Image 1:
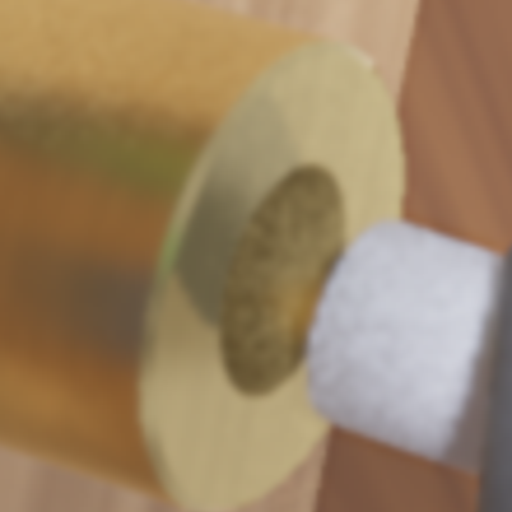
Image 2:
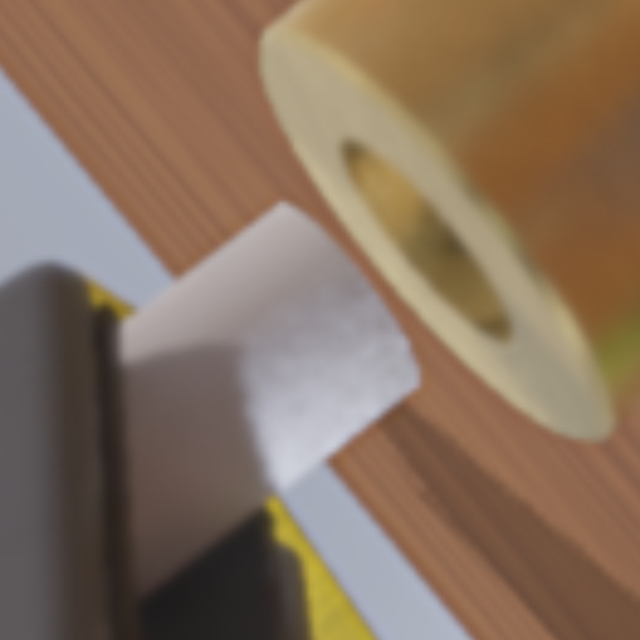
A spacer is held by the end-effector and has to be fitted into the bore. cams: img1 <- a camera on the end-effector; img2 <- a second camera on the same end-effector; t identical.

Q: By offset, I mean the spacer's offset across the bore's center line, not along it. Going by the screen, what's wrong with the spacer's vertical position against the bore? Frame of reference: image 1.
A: It's low

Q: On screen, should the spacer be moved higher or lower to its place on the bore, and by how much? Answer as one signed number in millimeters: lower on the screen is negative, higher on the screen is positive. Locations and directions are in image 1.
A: +1 mm

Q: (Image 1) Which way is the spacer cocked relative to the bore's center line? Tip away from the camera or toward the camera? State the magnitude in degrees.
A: 2° toward

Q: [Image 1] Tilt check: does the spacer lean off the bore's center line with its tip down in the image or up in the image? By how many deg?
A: 2° up

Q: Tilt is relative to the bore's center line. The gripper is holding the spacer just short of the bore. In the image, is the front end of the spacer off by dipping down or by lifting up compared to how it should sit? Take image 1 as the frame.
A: up

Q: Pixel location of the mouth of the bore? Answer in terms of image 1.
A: [284, 280]

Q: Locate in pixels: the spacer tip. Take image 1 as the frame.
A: [361, 320]

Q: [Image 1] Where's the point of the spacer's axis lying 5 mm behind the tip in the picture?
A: [466, 357]

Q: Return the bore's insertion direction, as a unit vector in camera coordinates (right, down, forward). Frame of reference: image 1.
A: [-0.90, -0.25, 0.35]

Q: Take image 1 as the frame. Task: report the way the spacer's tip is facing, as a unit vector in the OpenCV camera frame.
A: [-0.90, -0.29, 0.33]

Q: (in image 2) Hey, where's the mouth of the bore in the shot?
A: [425, 241]

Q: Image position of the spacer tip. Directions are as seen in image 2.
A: [346, 296]

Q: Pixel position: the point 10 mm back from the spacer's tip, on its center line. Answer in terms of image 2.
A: [146, 449]

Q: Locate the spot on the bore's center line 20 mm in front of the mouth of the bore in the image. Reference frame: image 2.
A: [39, 565]

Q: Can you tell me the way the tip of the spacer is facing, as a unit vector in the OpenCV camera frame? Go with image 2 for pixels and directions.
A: [0.79, -0.59, 0.16]

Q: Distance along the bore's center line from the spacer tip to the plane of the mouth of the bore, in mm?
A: 4 mm

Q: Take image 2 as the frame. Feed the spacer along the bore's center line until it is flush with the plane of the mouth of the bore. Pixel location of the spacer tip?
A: [422, 232]

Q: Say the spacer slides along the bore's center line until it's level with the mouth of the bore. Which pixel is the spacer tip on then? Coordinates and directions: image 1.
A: [280, 295]

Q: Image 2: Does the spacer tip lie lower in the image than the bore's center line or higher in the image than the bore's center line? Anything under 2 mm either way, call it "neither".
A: neither
